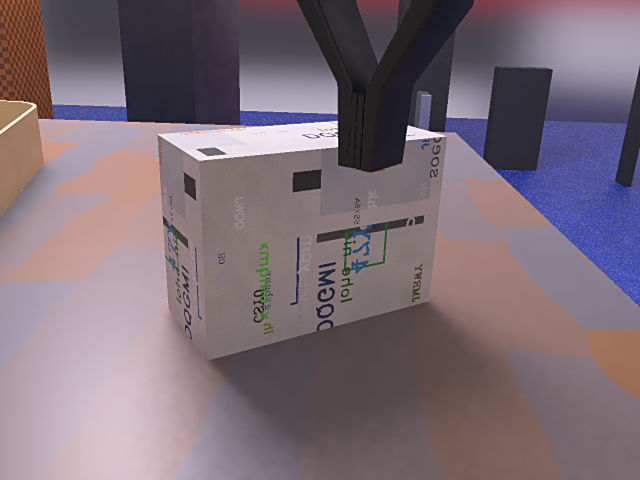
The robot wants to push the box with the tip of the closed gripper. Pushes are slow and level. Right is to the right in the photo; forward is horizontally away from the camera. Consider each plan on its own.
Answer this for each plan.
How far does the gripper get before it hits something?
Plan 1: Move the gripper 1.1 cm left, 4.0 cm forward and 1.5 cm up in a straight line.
All the way
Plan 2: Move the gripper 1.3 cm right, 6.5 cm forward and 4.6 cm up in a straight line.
All the way
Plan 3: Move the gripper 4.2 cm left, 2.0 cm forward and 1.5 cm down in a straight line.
About 2.7 cm
